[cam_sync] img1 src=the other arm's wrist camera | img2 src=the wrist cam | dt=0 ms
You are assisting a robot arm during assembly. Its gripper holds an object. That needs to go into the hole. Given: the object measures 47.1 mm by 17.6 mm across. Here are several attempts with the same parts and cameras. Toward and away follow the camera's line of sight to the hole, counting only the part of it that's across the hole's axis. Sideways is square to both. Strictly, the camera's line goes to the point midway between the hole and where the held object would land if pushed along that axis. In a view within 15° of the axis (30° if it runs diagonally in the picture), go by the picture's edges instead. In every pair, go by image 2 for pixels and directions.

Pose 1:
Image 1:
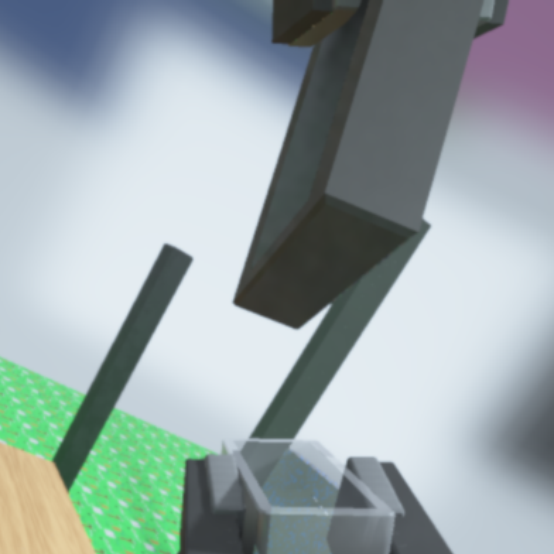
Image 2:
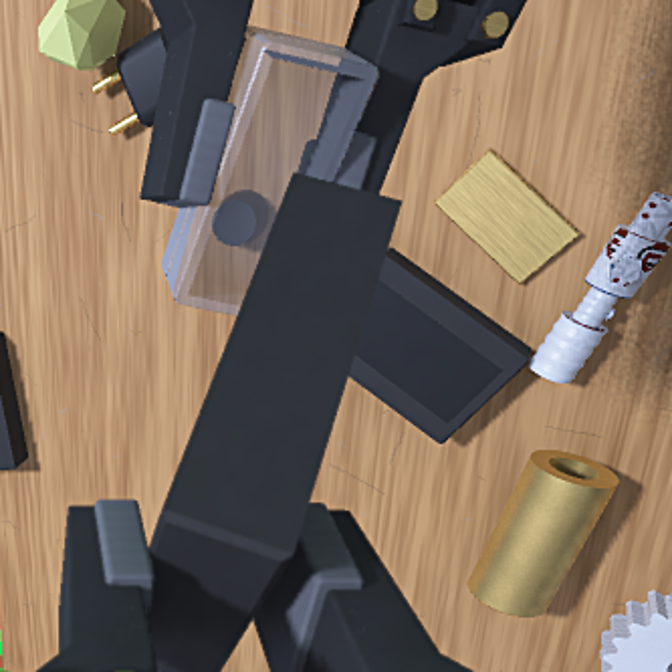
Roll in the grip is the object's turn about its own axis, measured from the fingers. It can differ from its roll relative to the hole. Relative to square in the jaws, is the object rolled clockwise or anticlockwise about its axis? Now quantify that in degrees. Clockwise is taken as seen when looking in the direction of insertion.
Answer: 0.2° clockwise
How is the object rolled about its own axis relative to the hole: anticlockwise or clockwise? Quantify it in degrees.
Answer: 6.2° anticlockwise
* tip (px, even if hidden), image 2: (302, 289)

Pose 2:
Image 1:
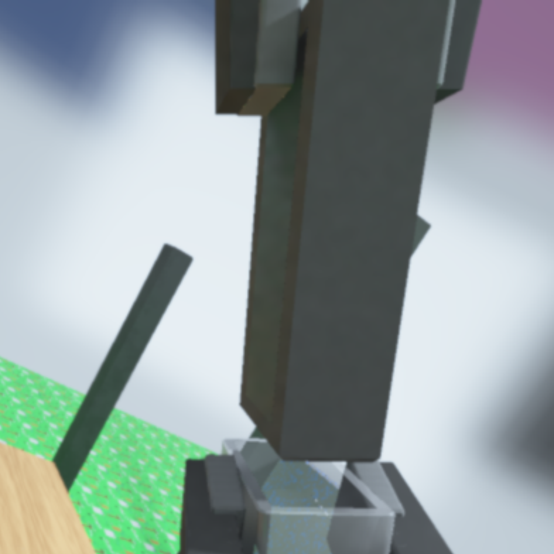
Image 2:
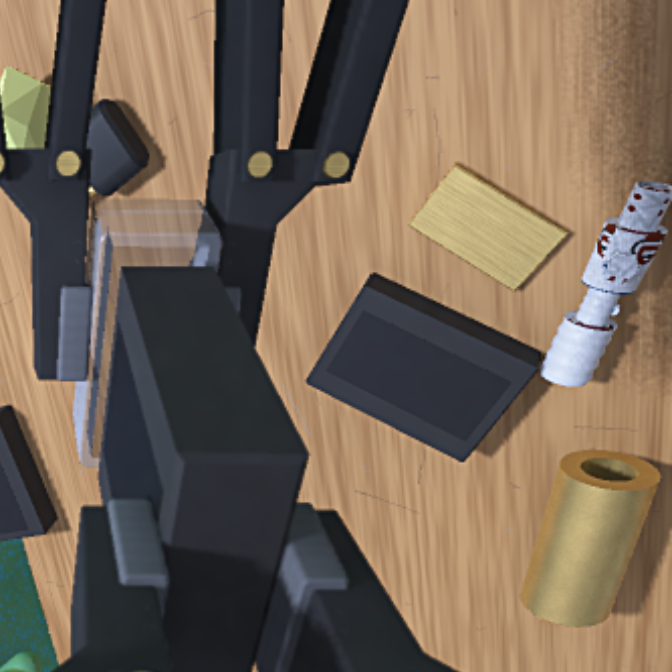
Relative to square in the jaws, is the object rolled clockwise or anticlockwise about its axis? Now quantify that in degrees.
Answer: 0.0°
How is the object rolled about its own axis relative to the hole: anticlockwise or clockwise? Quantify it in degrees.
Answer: 0.0°
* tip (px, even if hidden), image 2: (150, 377)

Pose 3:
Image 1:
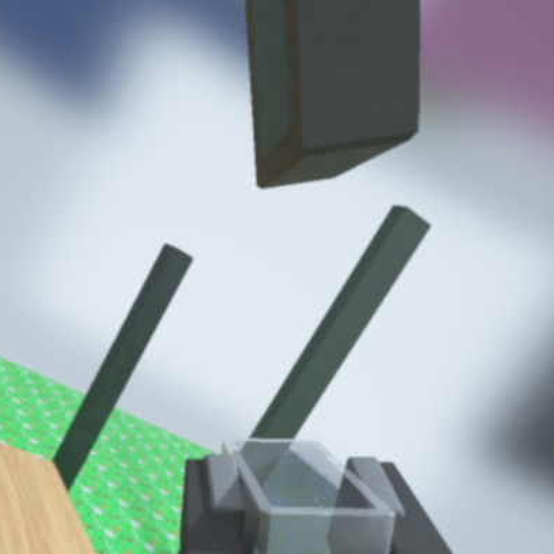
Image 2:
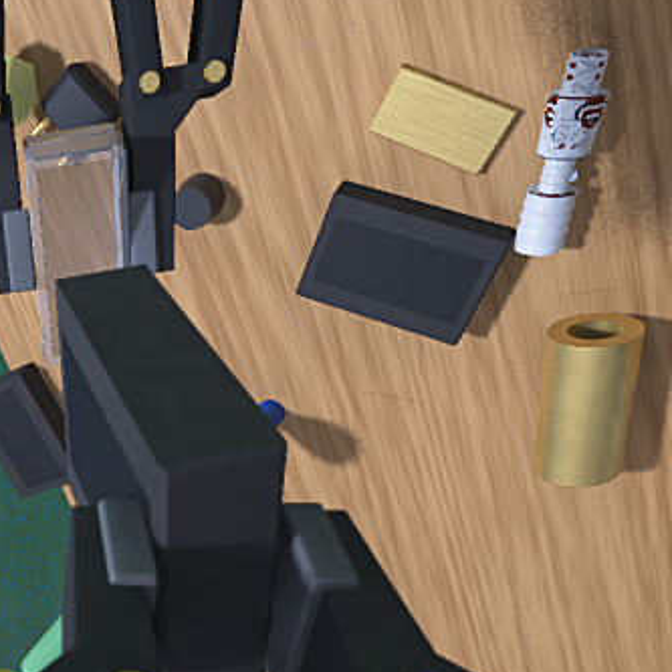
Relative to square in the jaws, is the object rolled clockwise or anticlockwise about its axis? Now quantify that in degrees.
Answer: 7.7° anticlockwise
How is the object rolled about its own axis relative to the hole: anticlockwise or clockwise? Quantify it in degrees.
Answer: 1.0° clockwise
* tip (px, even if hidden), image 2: (103, 380)

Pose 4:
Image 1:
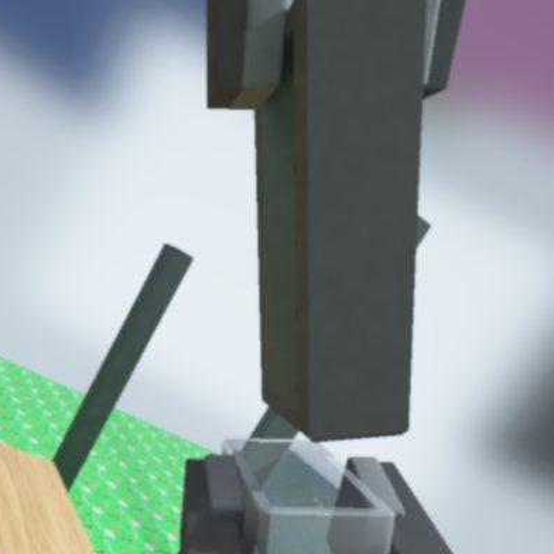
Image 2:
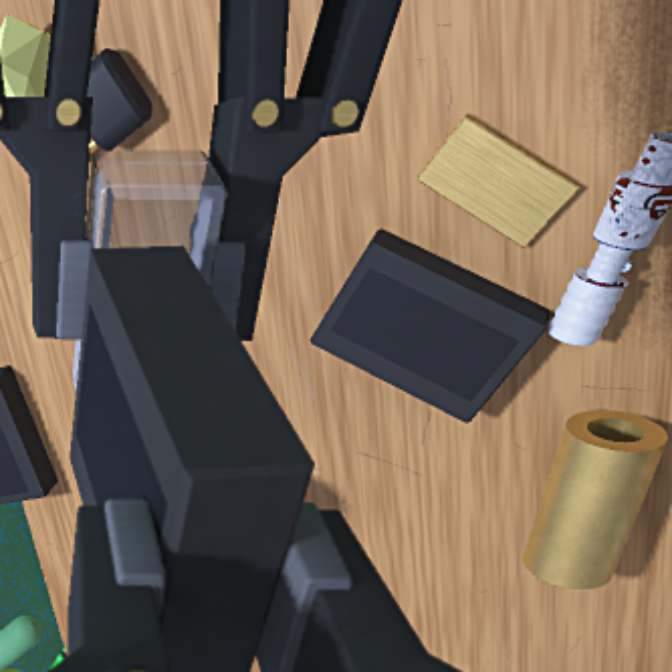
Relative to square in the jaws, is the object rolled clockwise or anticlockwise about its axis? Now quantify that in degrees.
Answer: 0.1° clockwise
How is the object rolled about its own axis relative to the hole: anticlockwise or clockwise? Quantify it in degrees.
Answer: 0.0°
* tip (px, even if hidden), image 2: (121, 357)

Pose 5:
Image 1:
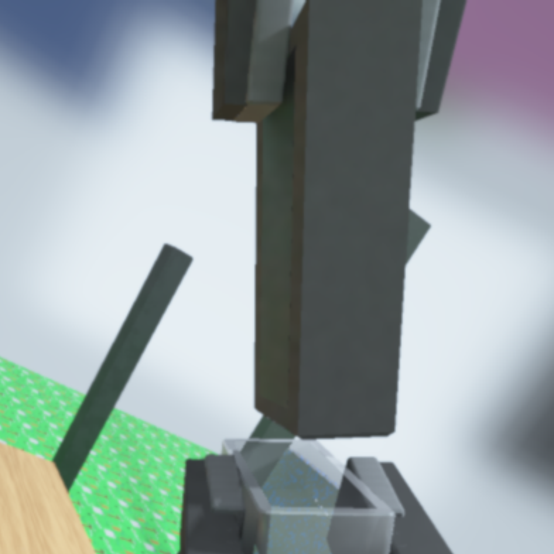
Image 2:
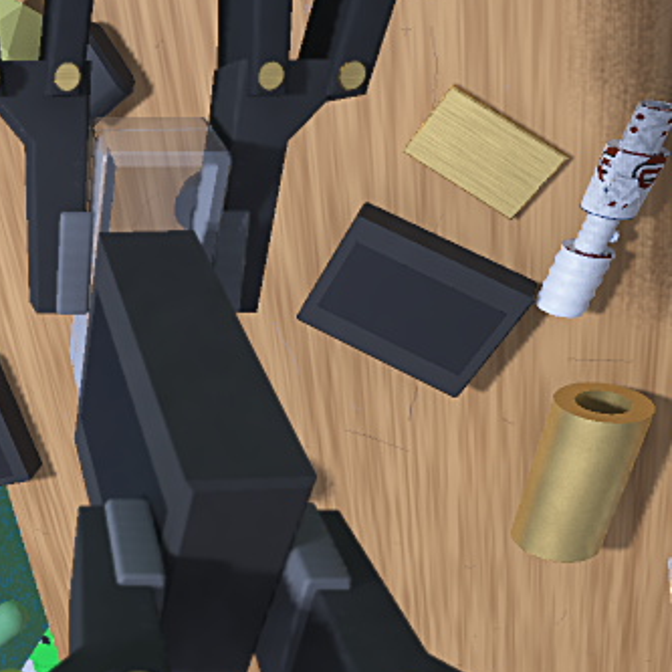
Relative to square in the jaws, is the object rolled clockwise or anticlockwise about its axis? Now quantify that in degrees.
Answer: 0.4° clockwise
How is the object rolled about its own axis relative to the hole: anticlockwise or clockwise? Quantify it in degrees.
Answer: 0.0°
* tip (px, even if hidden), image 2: (127, 341)

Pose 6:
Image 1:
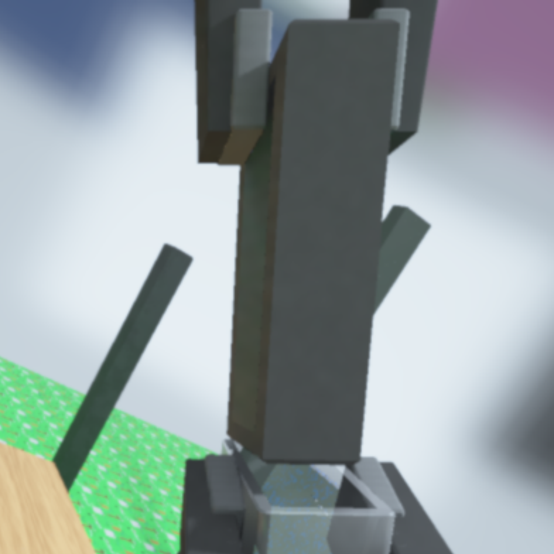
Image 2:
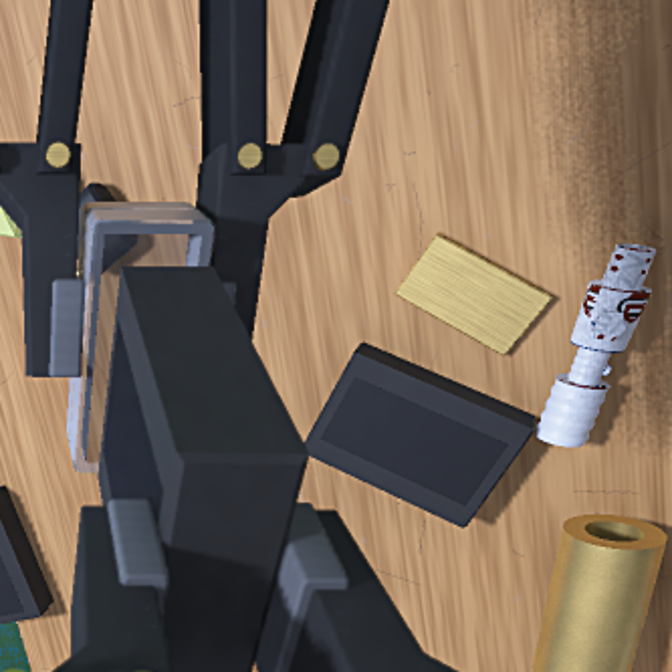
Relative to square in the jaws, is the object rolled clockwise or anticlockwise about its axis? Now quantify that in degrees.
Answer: 0.0°
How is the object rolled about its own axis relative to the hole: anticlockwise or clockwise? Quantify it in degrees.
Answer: 0.0°
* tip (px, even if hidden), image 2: (150, 377)
